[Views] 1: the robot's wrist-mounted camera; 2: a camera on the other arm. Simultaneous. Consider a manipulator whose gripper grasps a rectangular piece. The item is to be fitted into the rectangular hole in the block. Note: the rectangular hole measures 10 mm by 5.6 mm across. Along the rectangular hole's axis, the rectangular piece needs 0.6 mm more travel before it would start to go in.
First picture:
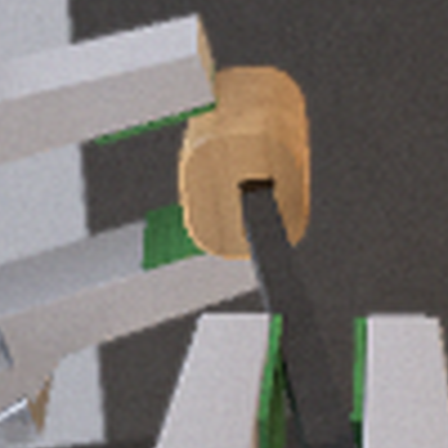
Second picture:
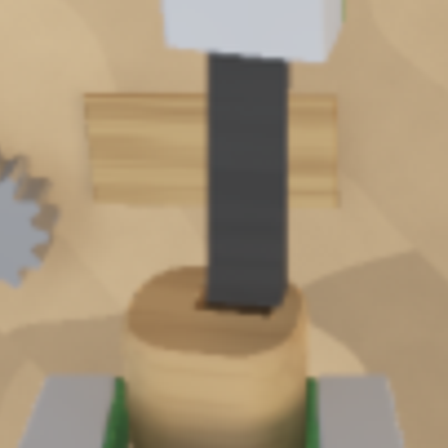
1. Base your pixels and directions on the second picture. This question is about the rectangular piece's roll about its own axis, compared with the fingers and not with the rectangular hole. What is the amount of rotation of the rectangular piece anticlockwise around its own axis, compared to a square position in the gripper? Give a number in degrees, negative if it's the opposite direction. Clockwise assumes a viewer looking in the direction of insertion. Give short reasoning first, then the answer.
Across its tip, its midline runs from [210, 294] to [284, 299]
Square in the fingers, that would run from [211, 292] to [283, 301]
So it's rolled about 7° anticlockwise
So: 7
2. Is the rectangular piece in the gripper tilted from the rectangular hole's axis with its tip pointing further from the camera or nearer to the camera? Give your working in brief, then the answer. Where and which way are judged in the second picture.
If it were straight, the rectangular piece would be seen about 55° from end-on
It's seen about 65° from end-on
Its tail end leans 65 - 55 = 10° further from the camera, so its tip points nearer to the camera
So: nearer
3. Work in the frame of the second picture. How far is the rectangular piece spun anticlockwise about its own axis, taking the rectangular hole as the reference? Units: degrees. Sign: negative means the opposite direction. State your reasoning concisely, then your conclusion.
Across its tip, its midline runs from [210, 294] to [284, 299]
Matched to the rectangular hole, that would run from [210, 293] to [284, 300]
So it's rolled about 2° anticlockwise
So: 2
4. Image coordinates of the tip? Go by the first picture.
[260, 218]
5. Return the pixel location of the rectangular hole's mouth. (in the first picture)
[259, 208]
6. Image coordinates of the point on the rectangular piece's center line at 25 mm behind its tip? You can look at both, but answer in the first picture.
[285, 302]
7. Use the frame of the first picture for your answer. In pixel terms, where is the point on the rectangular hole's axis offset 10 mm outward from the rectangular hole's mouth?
[257, 240]
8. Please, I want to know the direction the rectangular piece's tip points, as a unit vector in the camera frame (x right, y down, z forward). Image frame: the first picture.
[-0.21, -0.27, 0.94]
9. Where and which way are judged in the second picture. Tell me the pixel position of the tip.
[247, 297]
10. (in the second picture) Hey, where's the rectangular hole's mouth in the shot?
[236, 299]
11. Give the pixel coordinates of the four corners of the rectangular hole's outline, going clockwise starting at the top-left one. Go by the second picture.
[203, 283], [278, 290], [270, 316], [193, 308]
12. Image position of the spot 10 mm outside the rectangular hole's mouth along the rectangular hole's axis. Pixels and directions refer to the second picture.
[234, 232]
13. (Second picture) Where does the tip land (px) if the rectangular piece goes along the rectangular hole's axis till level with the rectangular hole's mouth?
[247, 300]
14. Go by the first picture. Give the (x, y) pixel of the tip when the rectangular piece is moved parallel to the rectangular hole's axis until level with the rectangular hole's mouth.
[260, 216]
